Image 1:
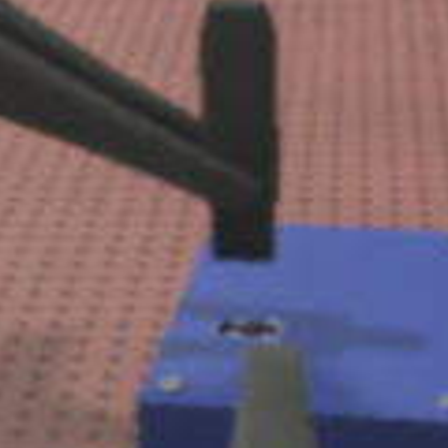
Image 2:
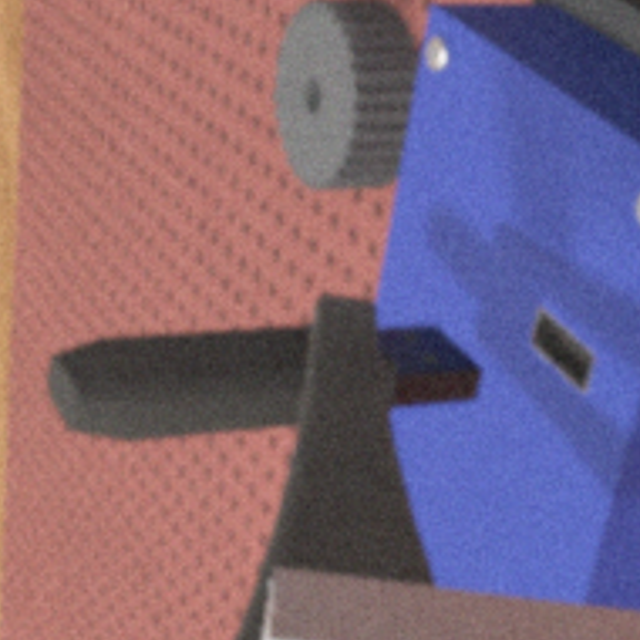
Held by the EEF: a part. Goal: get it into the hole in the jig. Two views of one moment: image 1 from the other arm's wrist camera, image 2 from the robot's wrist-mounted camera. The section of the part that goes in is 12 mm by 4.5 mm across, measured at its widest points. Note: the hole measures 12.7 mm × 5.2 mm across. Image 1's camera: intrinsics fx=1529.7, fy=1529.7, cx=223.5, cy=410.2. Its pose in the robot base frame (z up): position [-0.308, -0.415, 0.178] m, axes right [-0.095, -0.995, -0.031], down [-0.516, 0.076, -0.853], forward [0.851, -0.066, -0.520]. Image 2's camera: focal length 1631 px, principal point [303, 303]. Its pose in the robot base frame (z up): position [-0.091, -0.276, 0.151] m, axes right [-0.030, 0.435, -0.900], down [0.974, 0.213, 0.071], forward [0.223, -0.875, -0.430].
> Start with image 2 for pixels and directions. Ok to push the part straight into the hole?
Yes. It's lined up and straight, so slide it straight in.
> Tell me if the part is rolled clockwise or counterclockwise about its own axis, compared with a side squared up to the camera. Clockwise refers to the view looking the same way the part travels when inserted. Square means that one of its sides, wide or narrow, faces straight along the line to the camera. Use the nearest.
Clockwise
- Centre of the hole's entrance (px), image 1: [247, 329]
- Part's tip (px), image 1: [244, 257]
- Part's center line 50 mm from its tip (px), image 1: [236, 3]
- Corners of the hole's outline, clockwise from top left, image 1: [218, 321], [281, 324], [277, 337], [214, 333]
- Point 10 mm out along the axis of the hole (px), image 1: [246, 284]
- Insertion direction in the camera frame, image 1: [0.03, 0.85, 0.52]
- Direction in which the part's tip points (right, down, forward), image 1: [0.04, 0.84, 0.54]
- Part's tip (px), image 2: [456, 361]
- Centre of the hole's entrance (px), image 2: [562, 349]
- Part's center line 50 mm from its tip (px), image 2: [64, 392]
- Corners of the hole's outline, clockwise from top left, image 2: [540, 308], [594, 356], [585, 392], [532, 343]
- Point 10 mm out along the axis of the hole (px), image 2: [495, 356]
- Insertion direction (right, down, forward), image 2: [0.90, -0.07, 0.43]
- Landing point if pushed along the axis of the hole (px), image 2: [563, 351]
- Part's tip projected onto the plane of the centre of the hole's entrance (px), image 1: [246, 329]
